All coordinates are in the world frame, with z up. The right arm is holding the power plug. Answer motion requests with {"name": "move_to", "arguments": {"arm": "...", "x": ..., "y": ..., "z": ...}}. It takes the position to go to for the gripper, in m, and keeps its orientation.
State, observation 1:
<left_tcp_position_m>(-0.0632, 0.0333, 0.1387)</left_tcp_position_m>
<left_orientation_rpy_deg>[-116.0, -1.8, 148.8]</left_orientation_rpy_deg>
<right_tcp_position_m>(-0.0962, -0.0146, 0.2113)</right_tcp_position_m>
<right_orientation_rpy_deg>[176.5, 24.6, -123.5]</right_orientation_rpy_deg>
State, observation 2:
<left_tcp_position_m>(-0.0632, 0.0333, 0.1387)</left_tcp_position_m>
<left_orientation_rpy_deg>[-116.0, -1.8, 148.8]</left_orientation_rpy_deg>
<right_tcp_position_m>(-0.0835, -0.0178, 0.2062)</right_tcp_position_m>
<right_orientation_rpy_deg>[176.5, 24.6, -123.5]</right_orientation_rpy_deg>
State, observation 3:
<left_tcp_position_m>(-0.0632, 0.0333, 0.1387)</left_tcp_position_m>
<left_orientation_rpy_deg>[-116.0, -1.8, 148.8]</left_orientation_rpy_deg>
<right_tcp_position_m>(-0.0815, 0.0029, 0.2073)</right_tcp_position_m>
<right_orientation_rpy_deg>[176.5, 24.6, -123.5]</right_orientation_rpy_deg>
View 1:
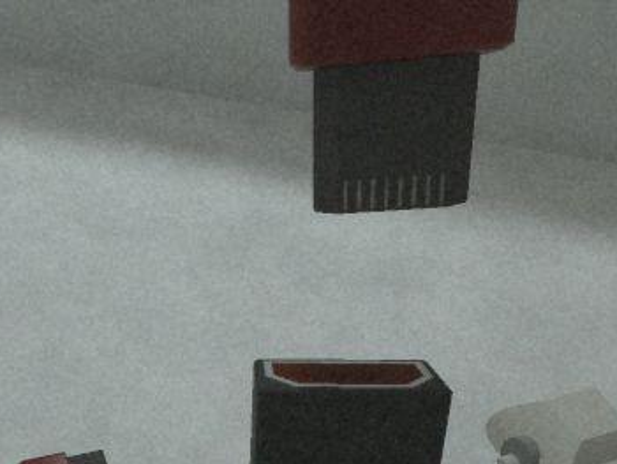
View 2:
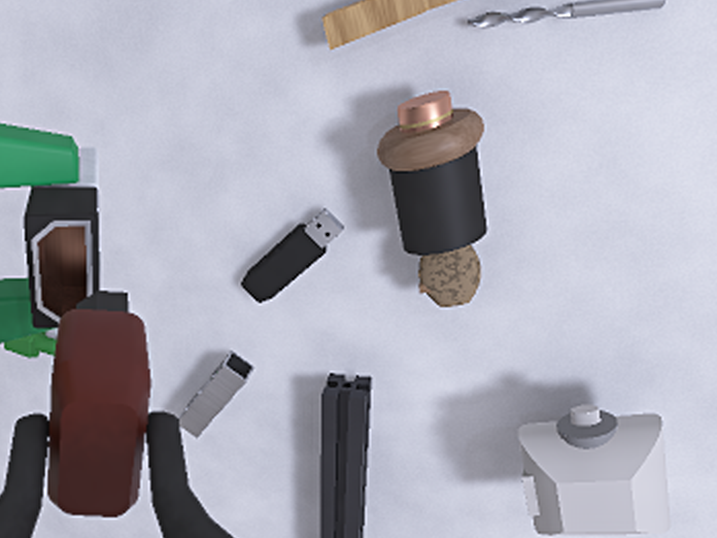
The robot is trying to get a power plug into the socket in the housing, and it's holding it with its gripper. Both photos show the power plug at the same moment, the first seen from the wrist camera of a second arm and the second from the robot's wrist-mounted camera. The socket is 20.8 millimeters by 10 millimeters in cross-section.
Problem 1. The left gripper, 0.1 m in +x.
{"name": "move_to", "arguments": {"arm": "left", "x": 0.0368, "y": 0.0333, "z": 0.1387}}

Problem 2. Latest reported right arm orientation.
[176.5, 24.6, -123.5]
